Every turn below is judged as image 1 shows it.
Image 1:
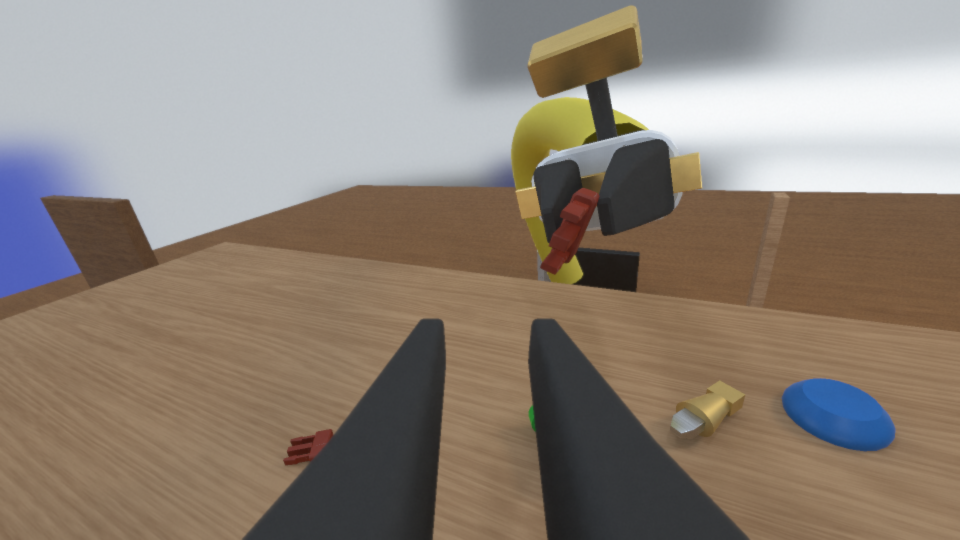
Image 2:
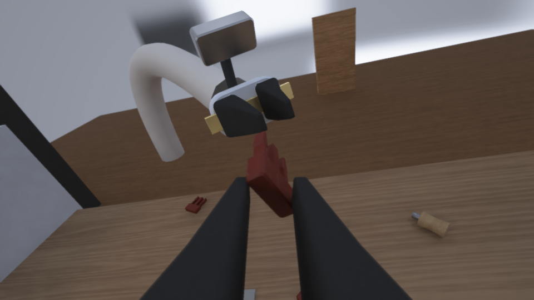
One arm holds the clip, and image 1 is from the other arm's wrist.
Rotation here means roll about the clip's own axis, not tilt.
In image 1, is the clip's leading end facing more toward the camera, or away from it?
toward
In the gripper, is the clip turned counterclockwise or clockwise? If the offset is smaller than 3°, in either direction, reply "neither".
clockwise
